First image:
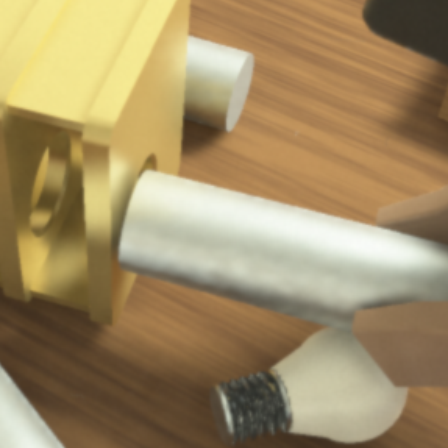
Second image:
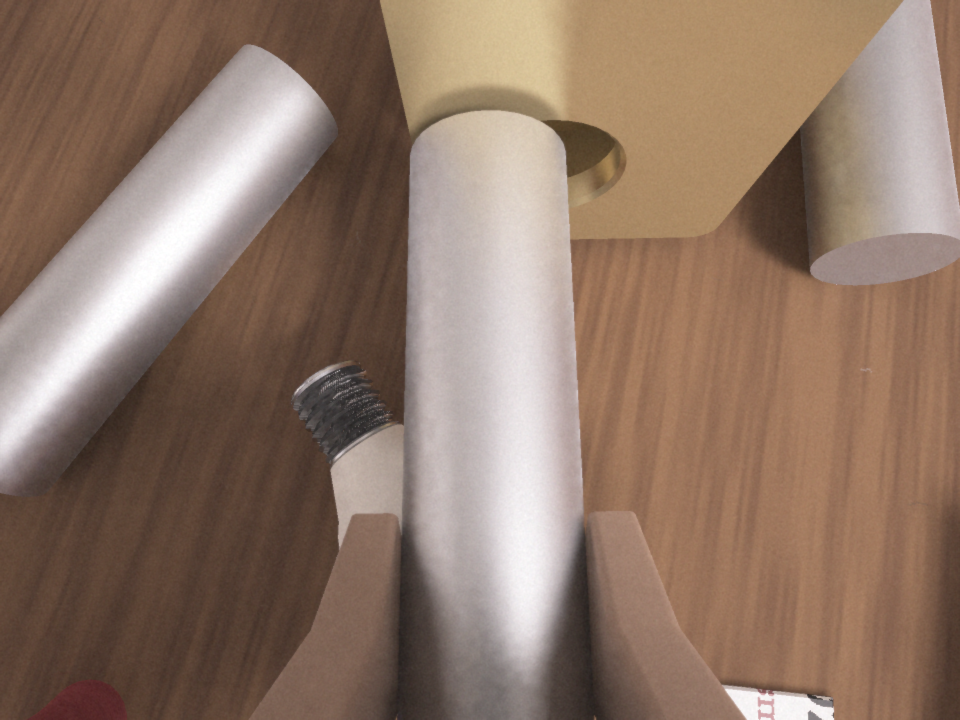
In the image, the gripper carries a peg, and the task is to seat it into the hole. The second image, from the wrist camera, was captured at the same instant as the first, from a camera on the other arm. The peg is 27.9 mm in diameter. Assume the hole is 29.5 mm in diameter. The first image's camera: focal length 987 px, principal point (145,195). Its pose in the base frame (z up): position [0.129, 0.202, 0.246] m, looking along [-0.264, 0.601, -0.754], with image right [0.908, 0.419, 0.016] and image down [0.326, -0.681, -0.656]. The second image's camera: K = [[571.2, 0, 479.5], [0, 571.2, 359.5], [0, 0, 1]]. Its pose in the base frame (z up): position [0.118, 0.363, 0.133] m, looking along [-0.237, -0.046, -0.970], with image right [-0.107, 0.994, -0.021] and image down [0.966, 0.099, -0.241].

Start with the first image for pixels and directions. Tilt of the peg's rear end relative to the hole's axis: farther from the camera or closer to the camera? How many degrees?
0.0 deg

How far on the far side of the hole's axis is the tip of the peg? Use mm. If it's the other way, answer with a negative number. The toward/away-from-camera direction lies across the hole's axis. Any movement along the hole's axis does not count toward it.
-12.7
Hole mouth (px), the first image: (139,207)
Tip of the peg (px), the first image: (135,220)
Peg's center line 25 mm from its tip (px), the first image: (225,243)
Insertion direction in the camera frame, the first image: [-0.95, -0.24, 0.19]
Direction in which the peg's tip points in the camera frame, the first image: [-0.95, -0.24, 0.19]
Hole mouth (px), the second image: (543,172)
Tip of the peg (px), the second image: (487,161)
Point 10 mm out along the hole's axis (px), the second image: (545,219)
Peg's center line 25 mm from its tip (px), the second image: (489,291)
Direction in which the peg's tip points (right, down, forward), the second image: [-0.01, -0.97, 0.24]
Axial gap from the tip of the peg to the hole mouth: 2.3 mm
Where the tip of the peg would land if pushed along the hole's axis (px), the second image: (487,150)
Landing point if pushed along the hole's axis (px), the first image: (127,217)
